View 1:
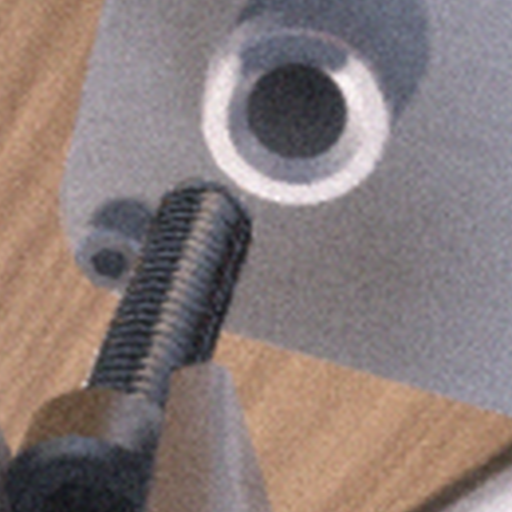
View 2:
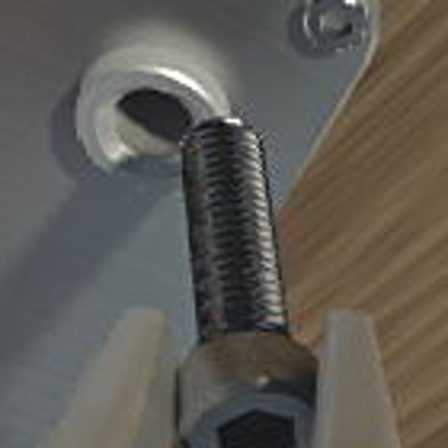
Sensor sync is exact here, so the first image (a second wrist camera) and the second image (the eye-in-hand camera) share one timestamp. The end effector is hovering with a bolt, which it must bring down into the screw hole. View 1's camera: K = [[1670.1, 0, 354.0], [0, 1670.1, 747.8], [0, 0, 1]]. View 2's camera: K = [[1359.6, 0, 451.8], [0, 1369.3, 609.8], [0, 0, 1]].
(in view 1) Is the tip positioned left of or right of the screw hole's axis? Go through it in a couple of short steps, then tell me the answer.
Tip at (206,221), screw hole at (296,122)
Gap along the axis ≈ 6.5 mm
Pushed straight in, it lands at (211,175)
Its miss has a component of 79.3 px left
Scale that way ≈ 12.58 px/mm
Offset = 79.3 / 12.58 = 6.3 mm
Answer: Left
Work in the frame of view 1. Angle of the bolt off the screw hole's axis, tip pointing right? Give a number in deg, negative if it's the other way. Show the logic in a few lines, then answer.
Tip at (206,221)
30 mm back along its center line: (111,472)
If it were straight, that would be at (175,476)
The difference has a component of 64.6 px left
At about 15.04 px/mm, that's 64.6 / 15.04 = 4.3 mm
Its tail end leans asin(4.3 / 30) = 8° that way, so its tip points right
Answer: 8
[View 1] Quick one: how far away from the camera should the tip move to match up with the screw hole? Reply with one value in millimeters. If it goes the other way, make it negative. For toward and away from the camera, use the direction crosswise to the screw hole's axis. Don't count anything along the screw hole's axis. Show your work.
View 1: tip at (206,221), screw hole at (296,122)
View 2: tip at (221,149), screw hole at (151,134)
Let g be the gap along the axis, d the offset away from view 1's camera, and s the offset to the right in view 1
s ≈ -6.3 mm
In view 1 it looks 7.9 mm out along the axis: 0.5 g + 0.87 d + 0.04 s = 7.9
In view 2 it looks -0.1 mm out along the axis: 0.63 g - 0.78 d - 0.03 s = -0.1
Solving: g = 6.5 mm, d = 5.6 mm
Answer: -5.6
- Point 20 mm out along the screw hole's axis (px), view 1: (286,271)
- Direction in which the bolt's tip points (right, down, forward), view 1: [0.16, -0.76, 0.63]
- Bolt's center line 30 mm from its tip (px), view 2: (251,393)
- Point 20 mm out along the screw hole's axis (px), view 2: (131,278)
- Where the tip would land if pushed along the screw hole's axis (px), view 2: (226,104)
